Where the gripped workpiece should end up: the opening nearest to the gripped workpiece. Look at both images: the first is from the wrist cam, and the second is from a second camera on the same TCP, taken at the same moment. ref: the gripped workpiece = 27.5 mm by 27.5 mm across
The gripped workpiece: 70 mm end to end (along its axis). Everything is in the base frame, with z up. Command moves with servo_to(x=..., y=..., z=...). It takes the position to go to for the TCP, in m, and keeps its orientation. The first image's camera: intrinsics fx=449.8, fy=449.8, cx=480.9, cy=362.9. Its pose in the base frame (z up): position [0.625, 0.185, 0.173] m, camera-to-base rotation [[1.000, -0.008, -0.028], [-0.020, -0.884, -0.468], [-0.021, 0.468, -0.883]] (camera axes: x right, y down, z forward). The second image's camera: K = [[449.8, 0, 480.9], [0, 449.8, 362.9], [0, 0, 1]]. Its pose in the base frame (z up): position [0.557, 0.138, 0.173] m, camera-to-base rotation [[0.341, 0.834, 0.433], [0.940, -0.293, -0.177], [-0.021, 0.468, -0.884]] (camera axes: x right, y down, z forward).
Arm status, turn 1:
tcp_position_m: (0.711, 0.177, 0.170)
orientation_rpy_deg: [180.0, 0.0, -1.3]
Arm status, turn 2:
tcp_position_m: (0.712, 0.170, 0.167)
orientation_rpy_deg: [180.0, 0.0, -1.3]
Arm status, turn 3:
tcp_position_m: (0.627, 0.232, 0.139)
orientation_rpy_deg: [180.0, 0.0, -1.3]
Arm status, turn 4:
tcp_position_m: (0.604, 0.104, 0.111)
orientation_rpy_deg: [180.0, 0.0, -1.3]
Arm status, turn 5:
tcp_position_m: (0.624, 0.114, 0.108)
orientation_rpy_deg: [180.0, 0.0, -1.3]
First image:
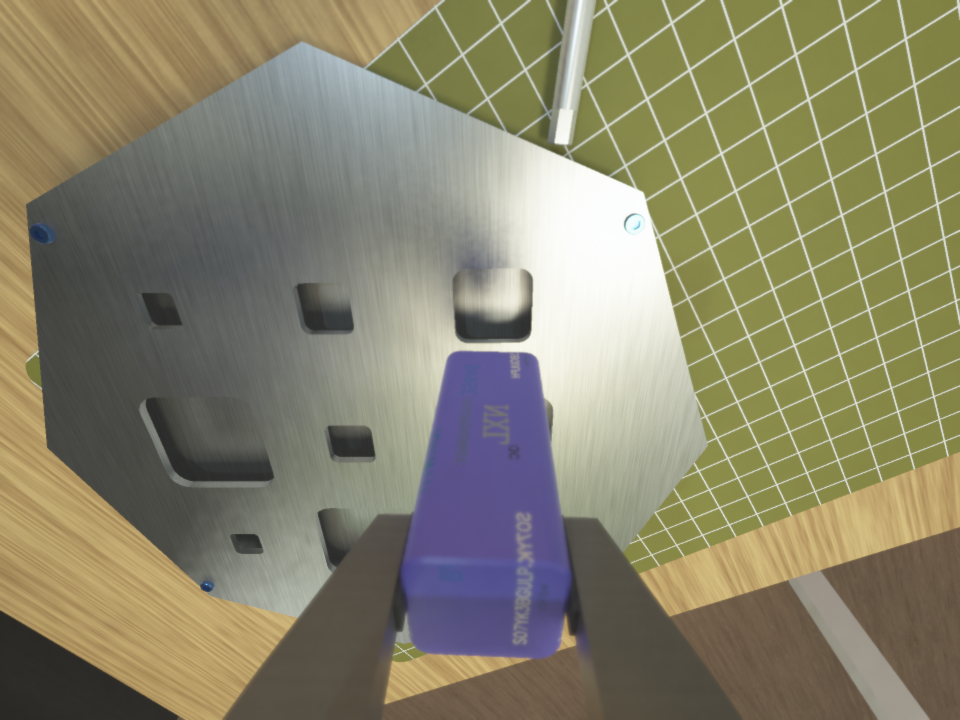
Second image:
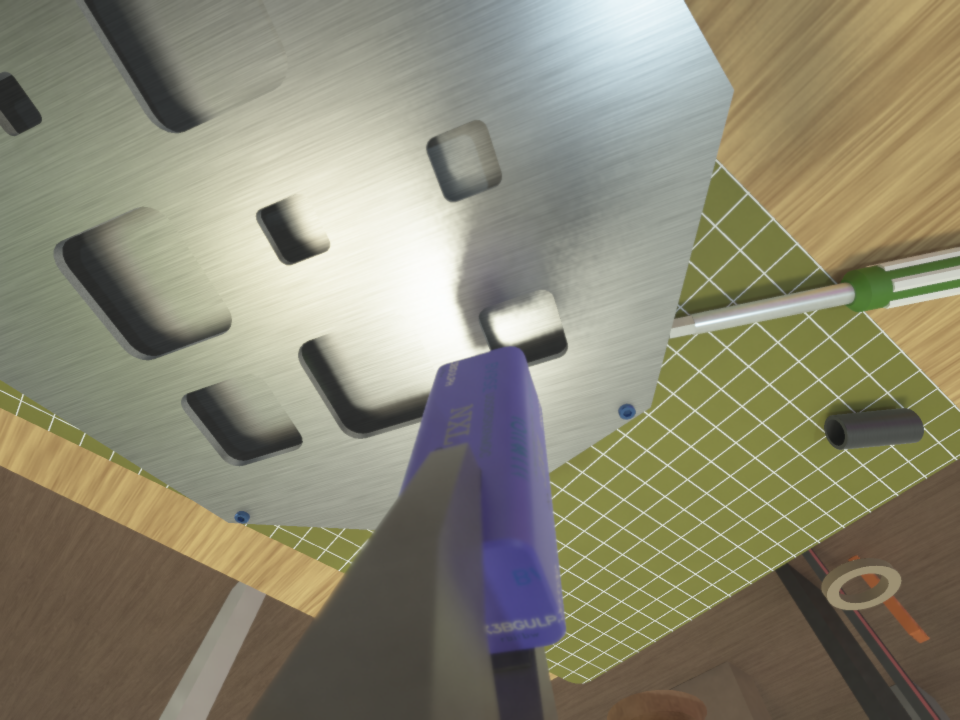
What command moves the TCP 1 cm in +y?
servo_to(x=0.624, y=0.124, z=0.108)
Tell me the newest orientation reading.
[180.0, 0.0, -1.3]
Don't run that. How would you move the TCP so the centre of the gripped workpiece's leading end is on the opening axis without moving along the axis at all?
servo_to(x=0.625, y=0.127, z=0.108)
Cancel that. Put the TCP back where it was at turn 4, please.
servo_to(x=0.604, y=0.104, z=0.111)
